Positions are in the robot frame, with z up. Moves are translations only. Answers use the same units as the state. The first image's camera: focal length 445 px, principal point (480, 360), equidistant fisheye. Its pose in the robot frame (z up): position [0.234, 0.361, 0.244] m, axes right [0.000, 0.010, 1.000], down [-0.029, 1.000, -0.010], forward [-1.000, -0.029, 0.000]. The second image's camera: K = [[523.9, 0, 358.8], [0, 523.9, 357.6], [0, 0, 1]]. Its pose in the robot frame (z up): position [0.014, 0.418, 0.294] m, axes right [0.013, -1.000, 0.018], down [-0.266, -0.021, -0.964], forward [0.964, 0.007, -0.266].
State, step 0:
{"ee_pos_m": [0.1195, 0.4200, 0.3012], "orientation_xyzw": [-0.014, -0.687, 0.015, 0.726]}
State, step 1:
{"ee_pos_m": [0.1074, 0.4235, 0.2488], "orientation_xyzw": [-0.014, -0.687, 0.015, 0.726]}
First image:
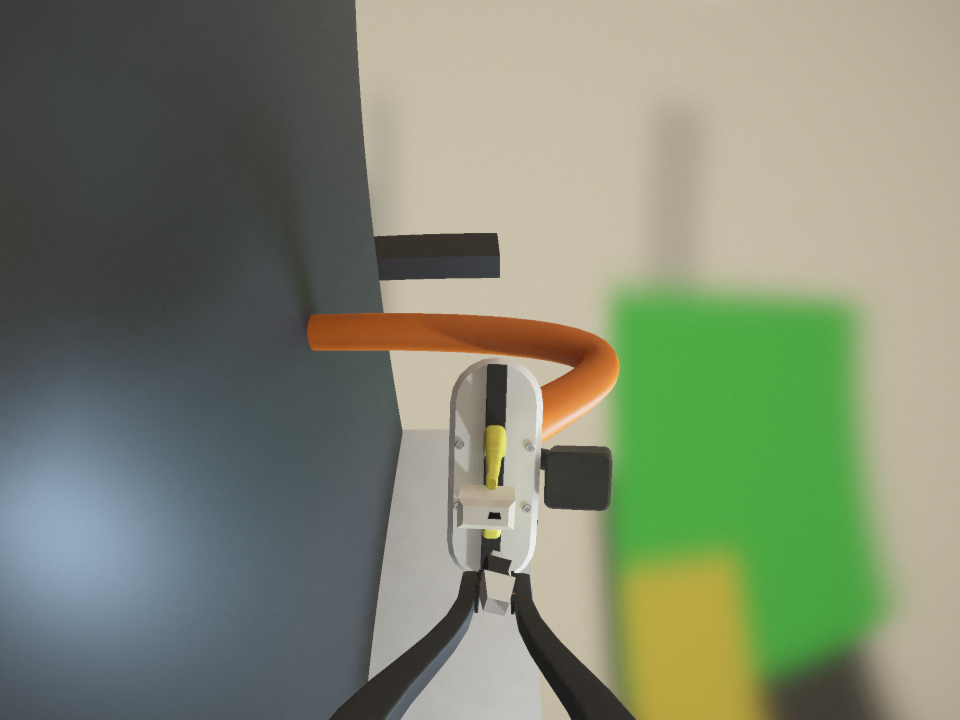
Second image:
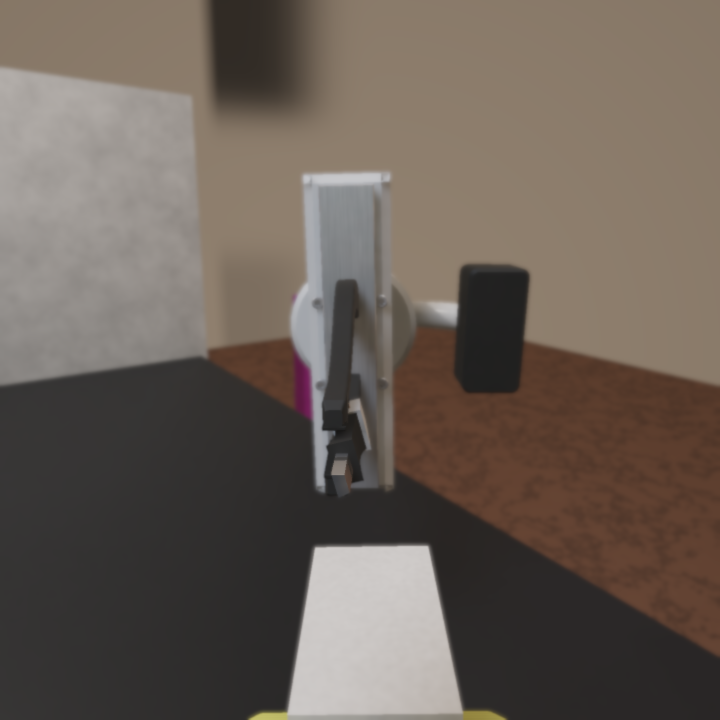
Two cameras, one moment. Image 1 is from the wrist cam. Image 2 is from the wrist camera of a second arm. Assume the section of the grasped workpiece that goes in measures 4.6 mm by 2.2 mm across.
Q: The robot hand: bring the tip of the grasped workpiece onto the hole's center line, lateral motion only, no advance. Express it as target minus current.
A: [-0.0001, -0.0054, -0.0015]
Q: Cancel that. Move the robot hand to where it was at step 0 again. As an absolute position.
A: [0.1195, 0.4200, 0.3012]
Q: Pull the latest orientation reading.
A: [-0.014, -0.687, 0.015, 0.726]
